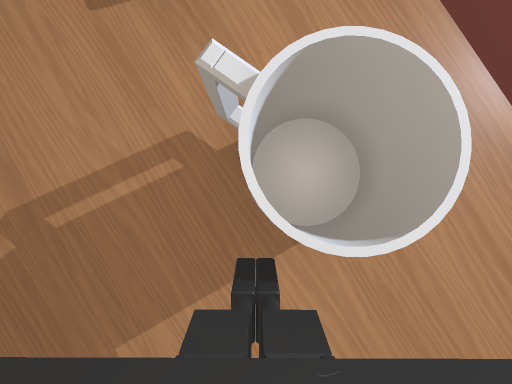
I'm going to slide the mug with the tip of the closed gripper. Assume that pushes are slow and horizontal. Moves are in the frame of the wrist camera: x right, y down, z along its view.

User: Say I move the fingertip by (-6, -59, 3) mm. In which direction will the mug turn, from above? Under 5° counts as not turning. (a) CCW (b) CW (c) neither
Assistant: b

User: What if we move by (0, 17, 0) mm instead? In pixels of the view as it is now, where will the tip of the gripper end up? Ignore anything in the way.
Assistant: (255, 315)

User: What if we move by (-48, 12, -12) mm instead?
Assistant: (142, 314)

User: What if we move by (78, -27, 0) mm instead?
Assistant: (421, 220)

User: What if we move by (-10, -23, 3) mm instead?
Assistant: (235, 229)
